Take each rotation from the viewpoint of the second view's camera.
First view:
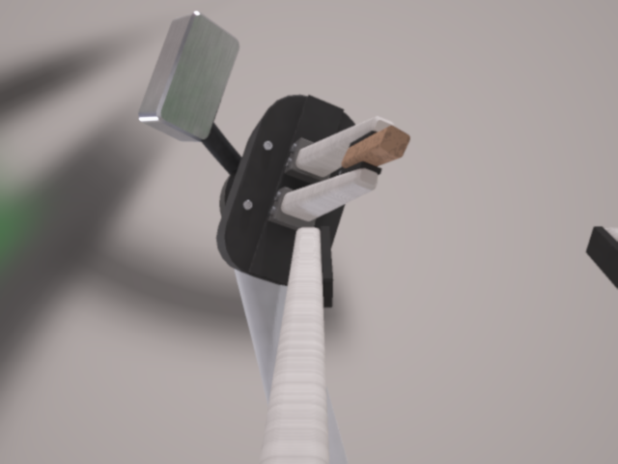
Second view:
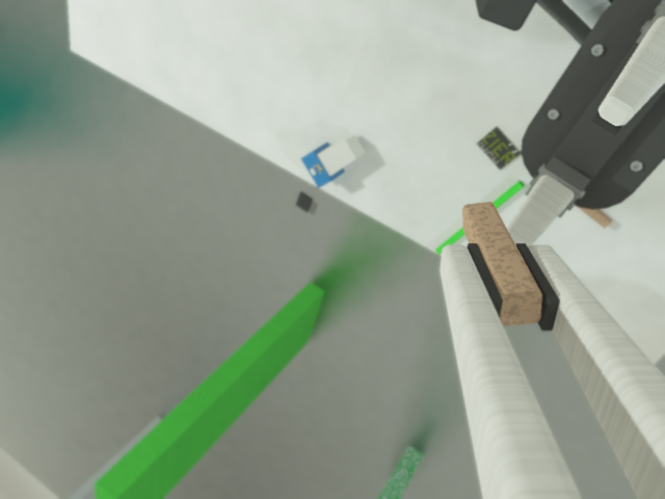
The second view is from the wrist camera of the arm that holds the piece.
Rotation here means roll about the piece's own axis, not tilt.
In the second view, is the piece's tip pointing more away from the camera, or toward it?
Away
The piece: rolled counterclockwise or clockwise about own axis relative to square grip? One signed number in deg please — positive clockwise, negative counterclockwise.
-8
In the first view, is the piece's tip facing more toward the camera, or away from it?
Toward
